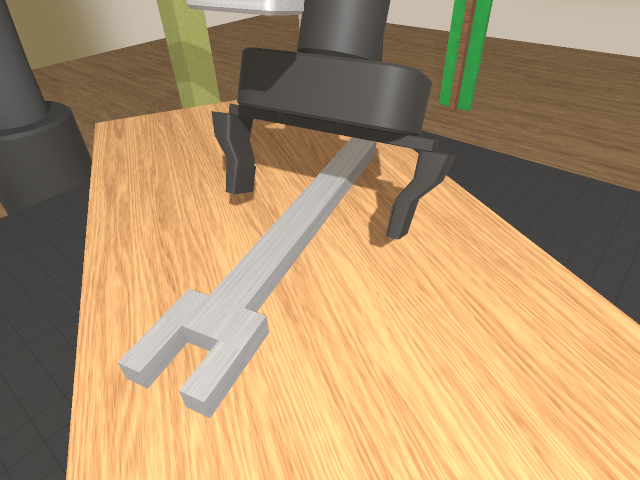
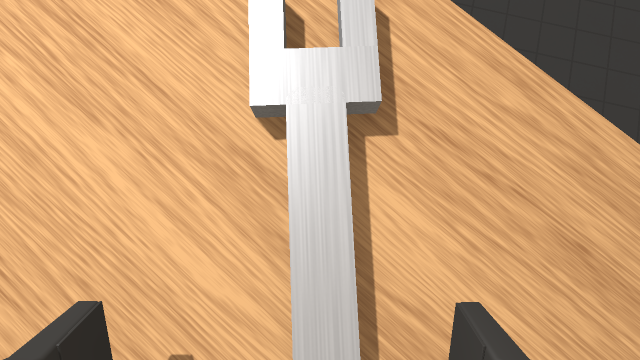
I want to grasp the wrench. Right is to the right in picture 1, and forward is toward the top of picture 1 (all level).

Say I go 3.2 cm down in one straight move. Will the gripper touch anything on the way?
Yes.
